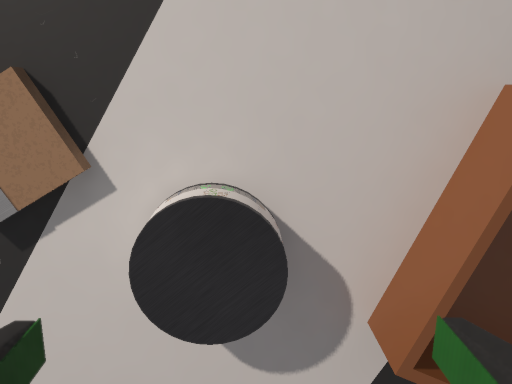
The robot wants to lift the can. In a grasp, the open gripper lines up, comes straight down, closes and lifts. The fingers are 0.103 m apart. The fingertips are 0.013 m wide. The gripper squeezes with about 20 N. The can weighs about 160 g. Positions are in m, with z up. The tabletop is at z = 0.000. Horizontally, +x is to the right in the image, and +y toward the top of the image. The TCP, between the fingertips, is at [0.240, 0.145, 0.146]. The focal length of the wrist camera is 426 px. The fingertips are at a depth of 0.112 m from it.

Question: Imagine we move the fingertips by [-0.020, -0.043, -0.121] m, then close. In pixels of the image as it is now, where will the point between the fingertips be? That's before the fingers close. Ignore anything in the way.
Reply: [207, 284]

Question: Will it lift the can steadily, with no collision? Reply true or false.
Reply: true

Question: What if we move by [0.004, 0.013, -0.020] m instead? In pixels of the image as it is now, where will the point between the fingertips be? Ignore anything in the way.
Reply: [255, 262]
